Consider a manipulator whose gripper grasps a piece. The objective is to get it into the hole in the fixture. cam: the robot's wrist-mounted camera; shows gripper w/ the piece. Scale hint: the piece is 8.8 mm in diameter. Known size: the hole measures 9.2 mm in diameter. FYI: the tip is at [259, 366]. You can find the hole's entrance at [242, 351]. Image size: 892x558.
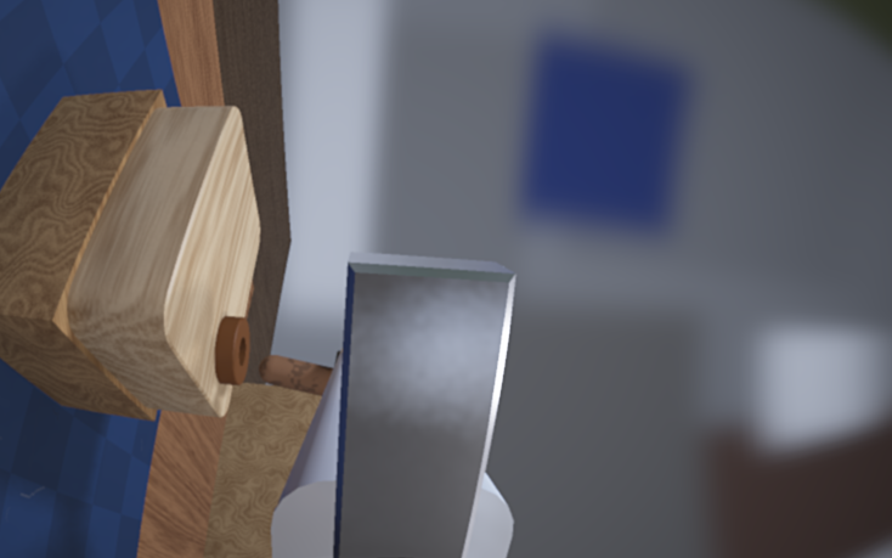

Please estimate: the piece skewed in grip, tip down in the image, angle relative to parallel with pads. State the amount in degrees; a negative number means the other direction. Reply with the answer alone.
-9

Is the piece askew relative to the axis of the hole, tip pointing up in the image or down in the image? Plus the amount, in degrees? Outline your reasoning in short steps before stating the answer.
Tip at [259, 366]
20 mm back along its center line: [326, 381]
If it were straight, that would be at [328, 371]
The difference has a component of 10.4 px down in the image
At about 3.46 px/mm, that's 10.4 / 3.46 = 3.0 mm
Its rear end leans asin(3.0 / 20) = 9° that way, so its tip points up in the image
=> 9 degrees up

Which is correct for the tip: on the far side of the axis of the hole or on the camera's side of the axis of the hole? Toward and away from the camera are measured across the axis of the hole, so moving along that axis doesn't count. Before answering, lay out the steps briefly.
Tip at [259, 366], hole at [242, 351]
Gap along the axis ≈ 7.8 mm
Pushed straight in, it lands at [233, 364]
Its miss has a component of 7.9 px towards the camera
Scale that way ≈ 0.76 px/mm
Offset = 7.9 / 0.76 = 10.4 mm
=> camera's side
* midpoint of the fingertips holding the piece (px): [369, 383]
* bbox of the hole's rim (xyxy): [239, 336, 245, 366]
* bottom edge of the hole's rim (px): [241, 366]
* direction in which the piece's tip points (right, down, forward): [-0.97, -0.22, -0.05]
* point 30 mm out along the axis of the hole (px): [337, 358]
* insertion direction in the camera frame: [-1.00, -0.06, -0.02]
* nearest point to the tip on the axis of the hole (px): [266, 353]
